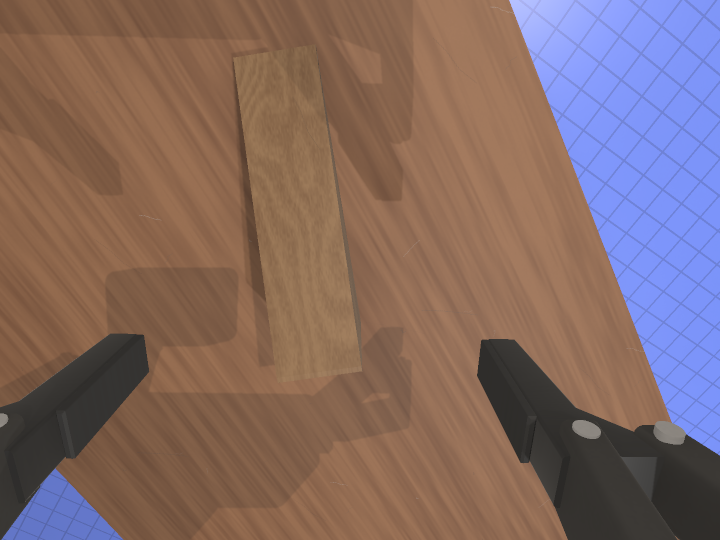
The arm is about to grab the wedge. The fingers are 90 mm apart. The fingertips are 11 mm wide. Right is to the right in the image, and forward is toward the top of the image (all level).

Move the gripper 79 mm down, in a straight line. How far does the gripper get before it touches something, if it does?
About 67 mm

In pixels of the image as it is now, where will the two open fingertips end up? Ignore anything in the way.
[228, 266] and [430, 269]
